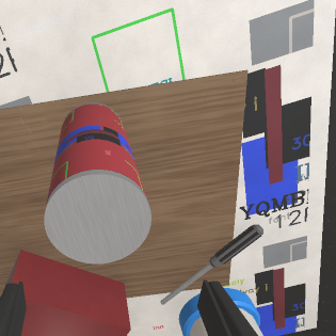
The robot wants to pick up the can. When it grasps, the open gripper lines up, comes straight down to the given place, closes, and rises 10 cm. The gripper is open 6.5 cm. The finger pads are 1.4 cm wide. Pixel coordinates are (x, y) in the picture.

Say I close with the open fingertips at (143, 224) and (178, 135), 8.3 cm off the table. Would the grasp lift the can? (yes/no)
no
